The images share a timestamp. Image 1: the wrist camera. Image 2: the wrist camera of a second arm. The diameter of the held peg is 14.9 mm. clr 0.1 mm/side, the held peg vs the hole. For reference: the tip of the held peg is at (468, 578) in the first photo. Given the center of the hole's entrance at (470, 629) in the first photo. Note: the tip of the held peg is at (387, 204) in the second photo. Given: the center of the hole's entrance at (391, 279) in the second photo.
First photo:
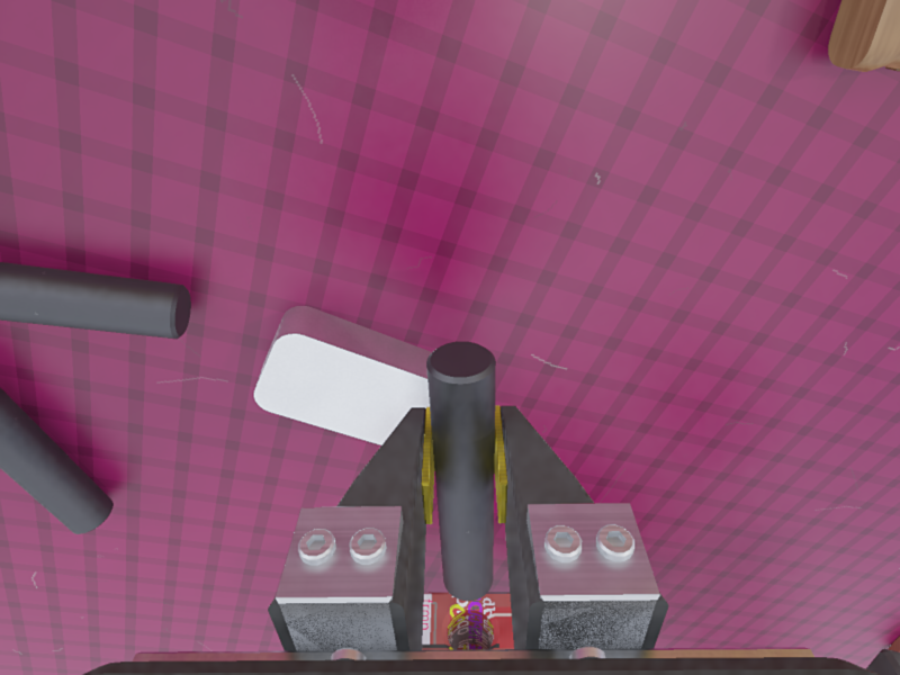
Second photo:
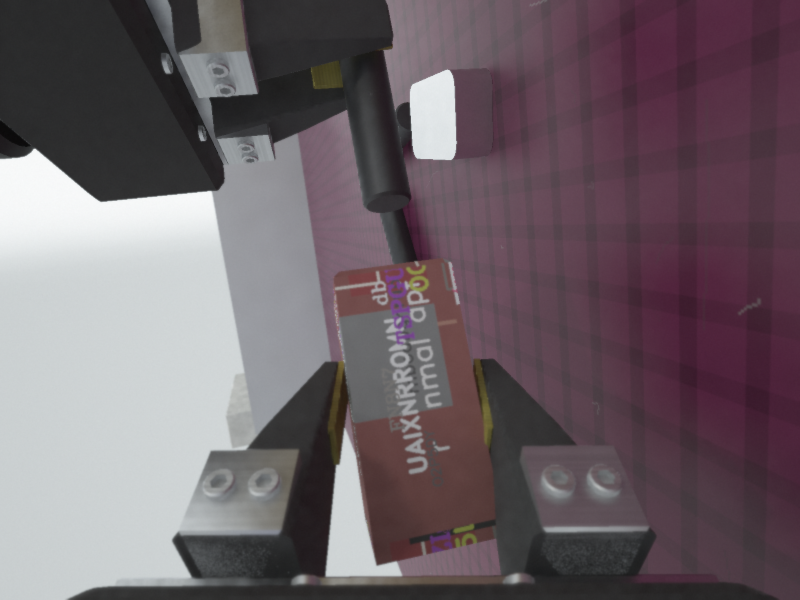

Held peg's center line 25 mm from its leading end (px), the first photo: (466, 525)
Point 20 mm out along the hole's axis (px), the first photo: (469, 594)
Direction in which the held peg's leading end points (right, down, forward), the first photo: [0.04, 0.83, 0.56]
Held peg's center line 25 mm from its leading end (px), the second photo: (374, 130)
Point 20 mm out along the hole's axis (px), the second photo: (380, 215)
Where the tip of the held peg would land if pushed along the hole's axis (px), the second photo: (400, 278)
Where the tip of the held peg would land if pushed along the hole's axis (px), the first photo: (469, 620)
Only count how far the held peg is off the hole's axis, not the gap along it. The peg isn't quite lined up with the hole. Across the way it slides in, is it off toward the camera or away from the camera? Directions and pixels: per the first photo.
away
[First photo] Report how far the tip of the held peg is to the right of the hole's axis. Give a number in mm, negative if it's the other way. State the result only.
0
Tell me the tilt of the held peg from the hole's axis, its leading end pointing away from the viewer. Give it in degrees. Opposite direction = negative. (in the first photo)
0.1
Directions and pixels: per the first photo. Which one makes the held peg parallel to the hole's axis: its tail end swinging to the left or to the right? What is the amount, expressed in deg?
0.3° right
